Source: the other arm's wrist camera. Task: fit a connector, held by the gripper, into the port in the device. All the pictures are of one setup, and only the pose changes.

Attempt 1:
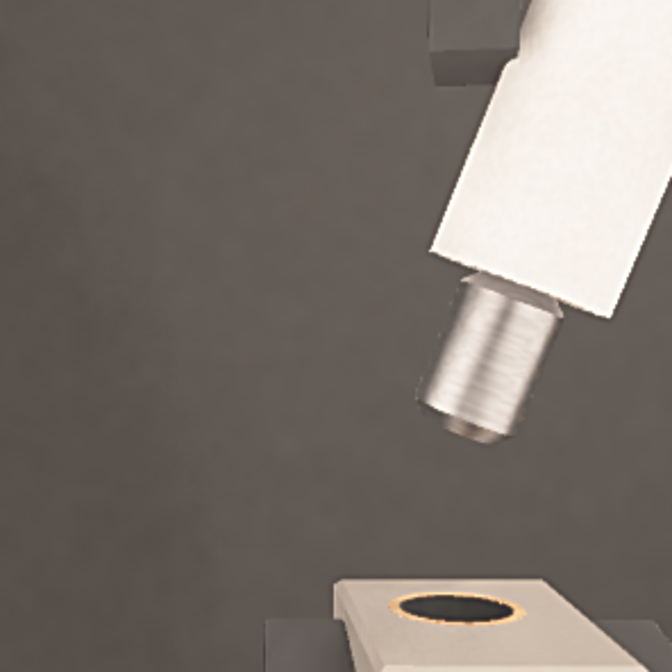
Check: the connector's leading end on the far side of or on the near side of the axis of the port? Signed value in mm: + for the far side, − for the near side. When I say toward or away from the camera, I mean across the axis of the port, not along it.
4
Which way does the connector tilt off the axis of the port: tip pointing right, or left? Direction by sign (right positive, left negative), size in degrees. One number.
-21
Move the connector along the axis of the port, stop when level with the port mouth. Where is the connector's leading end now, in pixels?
[454, 597]

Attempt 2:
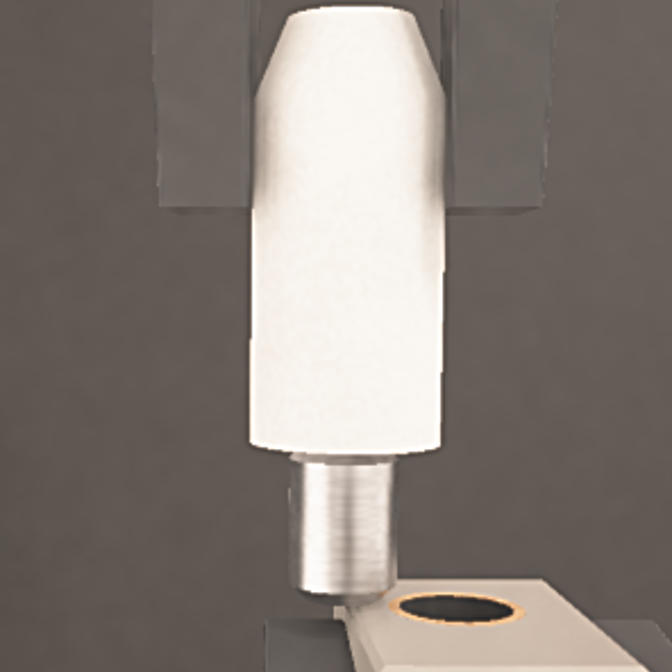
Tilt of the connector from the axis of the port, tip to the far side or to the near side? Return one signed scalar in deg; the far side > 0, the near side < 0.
0
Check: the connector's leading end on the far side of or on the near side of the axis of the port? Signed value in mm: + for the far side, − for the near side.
0
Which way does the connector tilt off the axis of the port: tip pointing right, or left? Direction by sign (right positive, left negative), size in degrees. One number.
0
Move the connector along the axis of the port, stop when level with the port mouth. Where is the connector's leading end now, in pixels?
[341, 603]

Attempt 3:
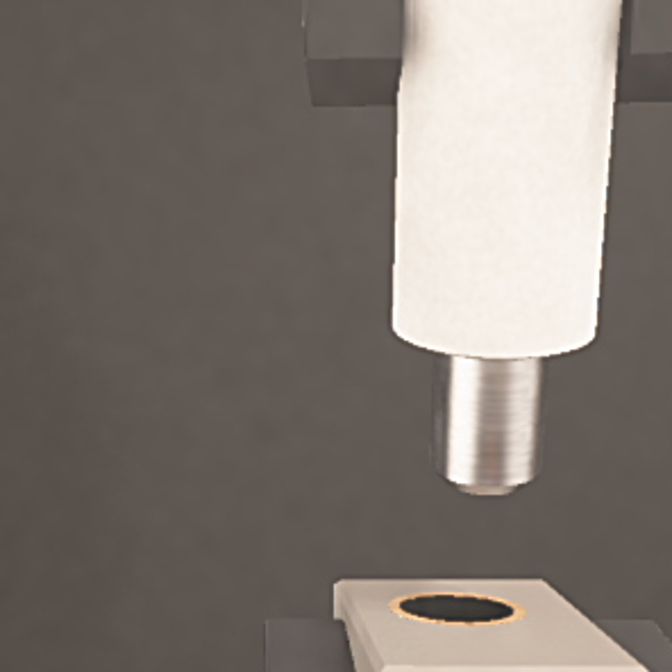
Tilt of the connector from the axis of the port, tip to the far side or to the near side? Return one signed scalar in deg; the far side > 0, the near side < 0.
15
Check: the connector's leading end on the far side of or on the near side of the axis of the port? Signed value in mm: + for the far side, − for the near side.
1
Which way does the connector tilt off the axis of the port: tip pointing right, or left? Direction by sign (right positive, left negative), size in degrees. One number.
-1
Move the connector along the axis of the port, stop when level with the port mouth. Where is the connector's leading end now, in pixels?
[480, 606]

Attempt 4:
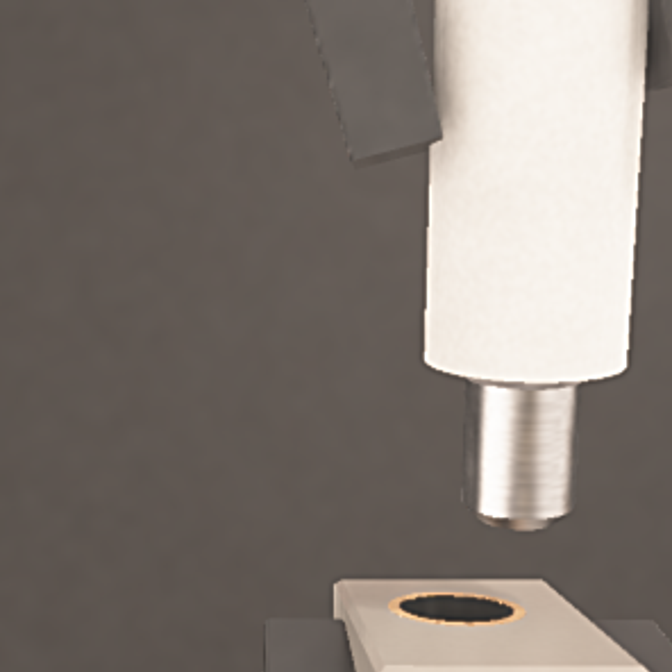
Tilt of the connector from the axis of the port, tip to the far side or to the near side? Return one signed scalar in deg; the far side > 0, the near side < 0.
8
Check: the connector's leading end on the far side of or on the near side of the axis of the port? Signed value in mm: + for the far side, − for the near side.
1
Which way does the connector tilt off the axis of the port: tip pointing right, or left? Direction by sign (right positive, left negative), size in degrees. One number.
-1
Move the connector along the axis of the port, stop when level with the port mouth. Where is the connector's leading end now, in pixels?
[514, 608]

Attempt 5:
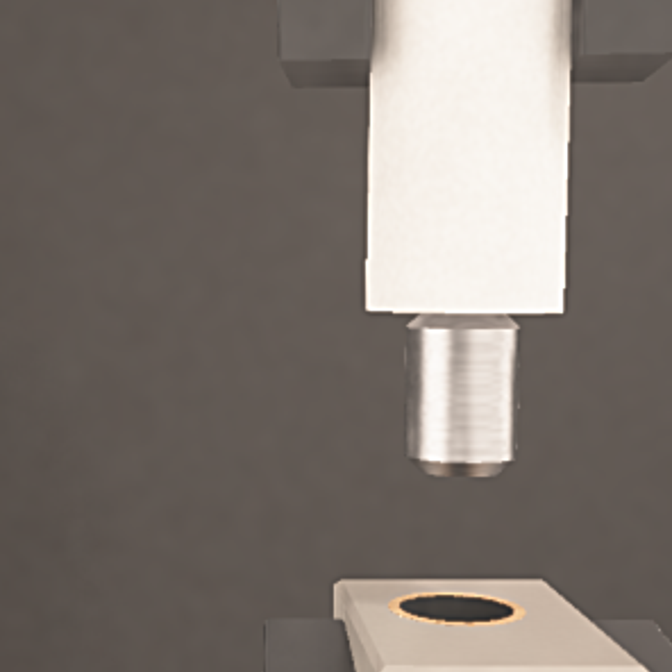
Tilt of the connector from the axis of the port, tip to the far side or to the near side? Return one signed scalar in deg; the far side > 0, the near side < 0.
0
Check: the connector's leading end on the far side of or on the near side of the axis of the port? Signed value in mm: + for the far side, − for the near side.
0
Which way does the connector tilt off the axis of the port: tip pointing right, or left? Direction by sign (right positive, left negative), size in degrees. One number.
0
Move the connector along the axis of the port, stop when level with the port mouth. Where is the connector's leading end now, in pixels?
[456, 608]

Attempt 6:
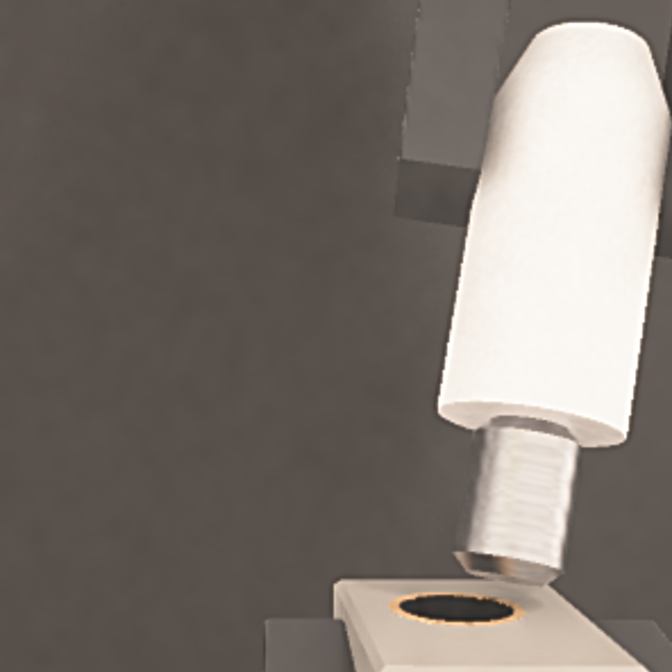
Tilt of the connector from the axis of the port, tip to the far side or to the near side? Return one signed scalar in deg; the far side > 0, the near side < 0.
-17
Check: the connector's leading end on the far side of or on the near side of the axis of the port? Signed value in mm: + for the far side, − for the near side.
1
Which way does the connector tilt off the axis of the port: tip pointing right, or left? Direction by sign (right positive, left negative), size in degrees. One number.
-8
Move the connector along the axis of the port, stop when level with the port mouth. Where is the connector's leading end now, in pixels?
[504, 607]

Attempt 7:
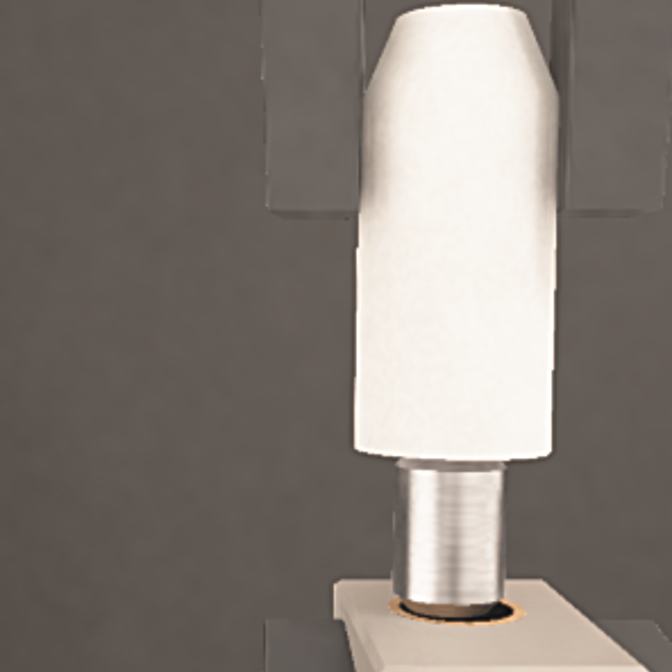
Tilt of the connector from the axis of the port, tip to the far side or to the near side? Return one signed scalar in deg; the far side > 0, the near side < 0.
-2
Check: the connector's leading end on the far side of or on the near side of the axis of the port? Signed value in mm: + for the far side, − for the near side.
-1
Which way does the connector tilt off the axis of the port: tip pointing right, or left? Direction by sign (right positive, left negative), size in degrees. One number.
0
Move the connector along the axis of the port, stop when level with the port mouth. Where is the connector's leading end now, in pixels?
[447, 611]

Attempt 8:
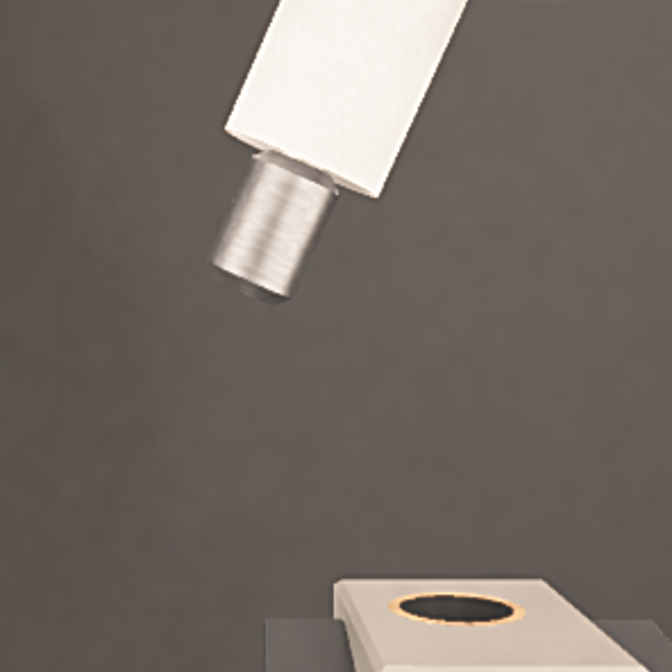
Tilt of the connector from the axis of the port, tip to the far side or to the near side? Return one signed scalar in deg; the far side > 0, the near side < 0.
0
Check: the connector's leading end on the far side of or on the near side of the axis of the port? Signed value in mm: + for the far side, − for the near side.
18
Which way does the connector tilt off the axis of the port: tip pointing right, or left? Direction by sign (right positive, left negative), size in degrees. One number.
-24
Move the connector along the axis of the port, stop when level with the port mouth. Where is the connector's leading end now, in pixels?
[241, 559]
